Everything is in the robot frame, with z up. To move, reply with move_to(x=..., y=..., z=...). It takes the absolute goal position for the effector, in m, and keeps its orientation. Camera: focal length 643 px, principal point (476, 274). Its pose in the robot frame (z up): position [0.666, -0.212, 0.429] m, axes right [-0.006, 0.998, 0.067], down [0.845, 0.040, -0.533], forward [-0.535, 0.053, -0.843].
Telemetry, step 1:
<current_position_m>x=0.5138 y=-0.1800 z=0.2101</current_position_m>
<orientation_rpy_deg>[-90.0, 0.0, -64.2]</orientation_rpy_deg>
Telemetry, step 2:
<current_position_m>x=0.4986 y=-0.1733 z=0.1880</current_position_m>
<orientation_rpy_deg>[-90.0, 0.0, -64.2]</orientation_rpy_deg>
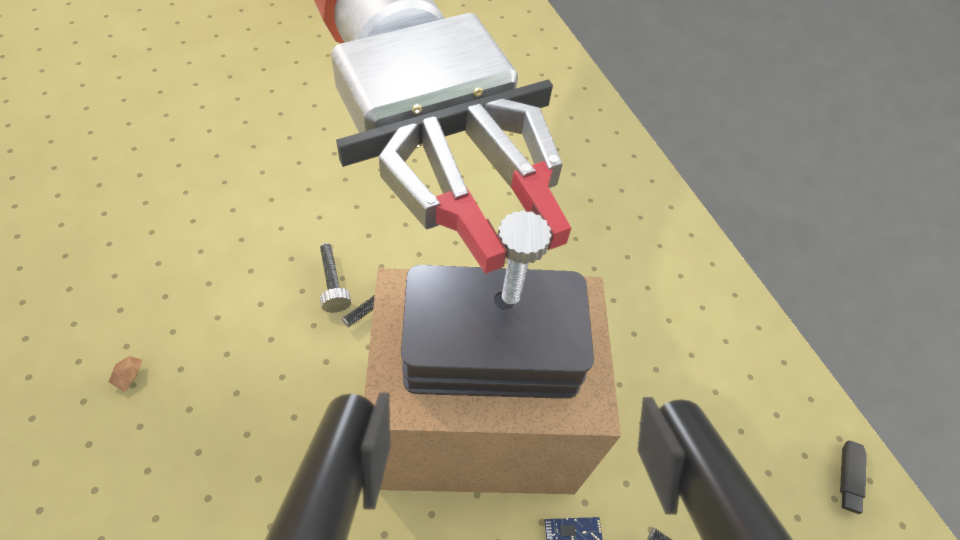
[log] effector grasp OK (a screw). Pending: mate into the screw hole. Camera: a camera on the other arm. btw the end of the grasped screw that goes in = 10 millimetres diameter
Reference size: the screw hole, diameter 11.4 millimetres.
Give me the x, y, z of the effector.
x=0.4986 y=-0.1733 z=0.1880
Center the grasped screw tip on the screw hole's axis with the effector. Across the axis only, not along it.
move_to(x=0.4968, y=-0.1760, z=0.1880)
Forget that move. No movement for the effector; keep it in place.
move_to(x=0.4986, y=-0.1733, z=0.1880)
